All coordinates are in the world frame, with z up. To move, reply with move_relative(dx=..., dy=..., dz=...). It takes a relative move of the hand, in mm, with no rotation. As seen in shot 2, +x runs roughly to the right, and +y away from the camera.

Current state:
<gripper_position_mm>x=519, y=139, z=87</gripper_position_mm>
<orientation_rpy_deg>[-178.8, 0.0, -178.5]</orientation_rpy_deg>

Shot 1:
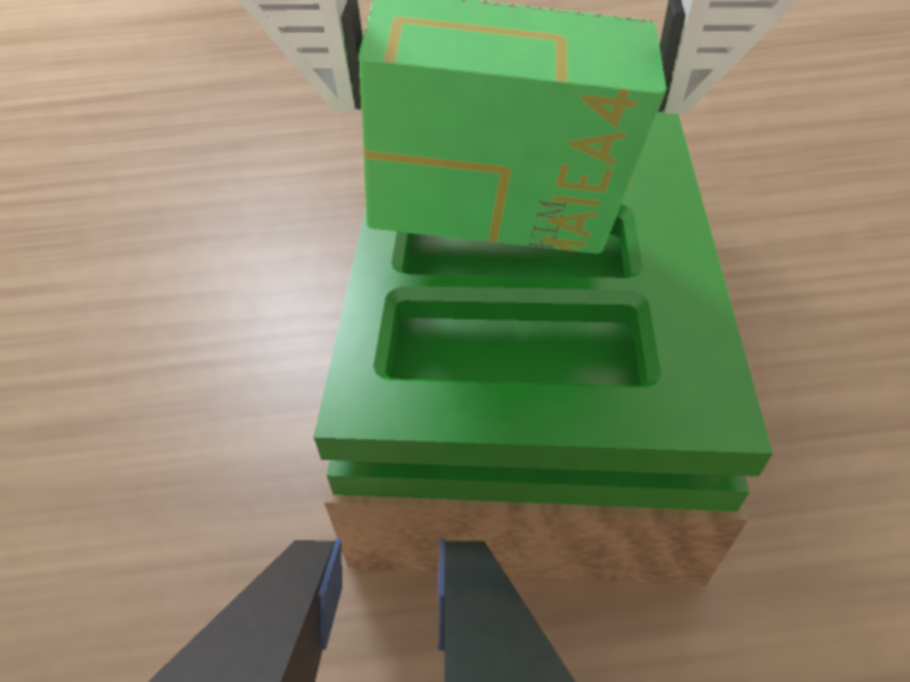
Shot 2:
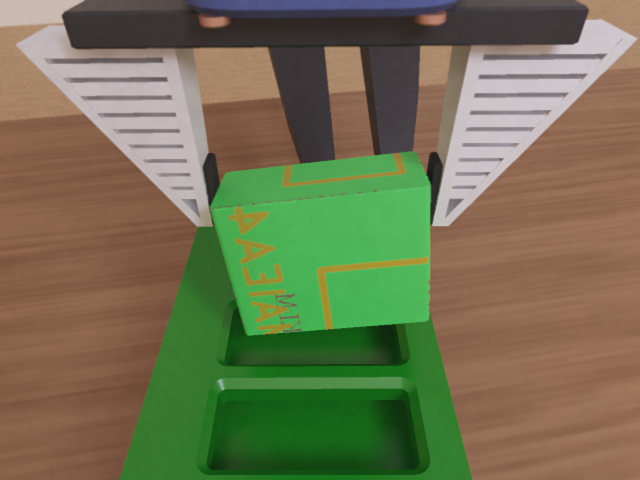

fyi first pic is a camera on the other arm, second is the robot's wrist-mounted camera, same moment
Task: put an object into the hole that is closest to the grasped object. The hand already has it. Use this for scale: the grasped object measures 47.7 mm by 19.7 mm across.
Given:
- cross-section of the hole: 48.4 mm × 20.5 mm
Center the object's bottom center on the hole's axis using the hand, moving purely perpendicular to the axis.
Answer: move_relative(dx=-6, dy=-1, dz=0)

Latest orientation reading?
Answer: [-178.8, 0.0, -178.5]
